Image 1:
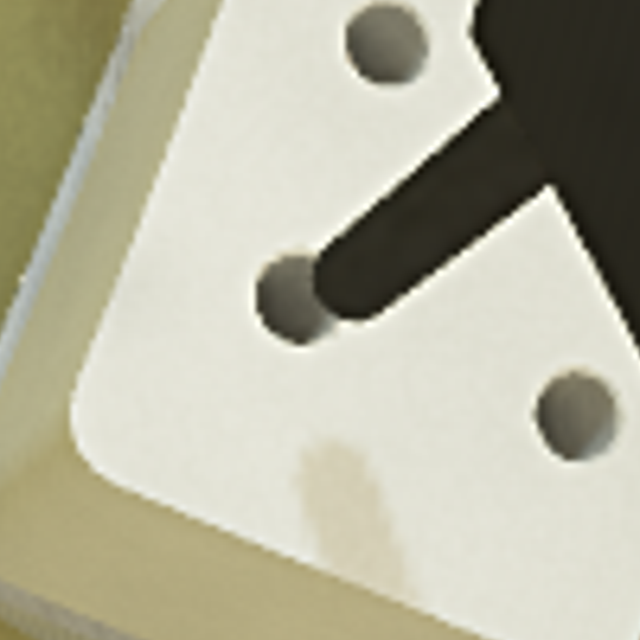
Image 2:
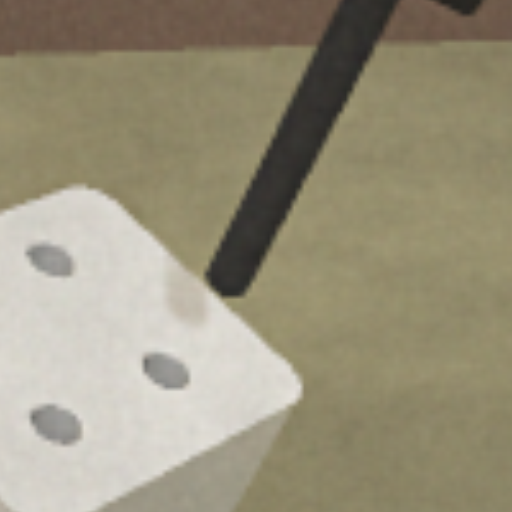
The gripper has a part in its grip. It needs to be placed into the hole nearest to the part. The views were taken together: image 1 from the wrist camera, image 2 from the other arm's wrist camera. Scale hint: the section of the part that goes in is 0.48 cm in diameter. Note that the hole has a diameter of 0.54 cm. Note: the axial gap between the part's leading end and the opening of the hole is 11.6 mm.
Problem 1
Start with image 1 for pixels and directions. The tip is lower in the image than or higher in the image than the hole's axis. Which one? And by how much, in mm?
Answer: 2.1 mm lower

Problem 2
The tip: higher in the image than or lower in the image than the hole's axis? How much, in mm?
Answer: 2.1 mm lower

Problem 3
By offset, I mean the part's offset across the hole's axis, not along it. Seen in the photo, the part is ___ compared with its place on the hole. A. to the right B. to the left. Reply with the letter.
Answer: B

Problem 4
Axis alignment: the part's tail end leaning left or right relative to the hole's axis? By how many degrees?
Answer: 0 deg
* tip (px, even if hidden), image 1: [349, 282]
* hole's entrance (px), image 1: [301, 298]
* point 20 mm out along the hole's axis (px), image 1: [423, 197]
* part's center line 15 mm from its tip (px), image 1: [450, 201]
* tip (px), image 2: [224, 286]
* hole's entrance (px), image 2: [167, 369]
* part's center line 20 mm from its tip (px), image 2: [299, 137]
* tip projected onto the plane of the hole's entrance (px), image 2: [184, 363]
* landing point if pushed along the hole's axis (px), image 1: [282, 335]
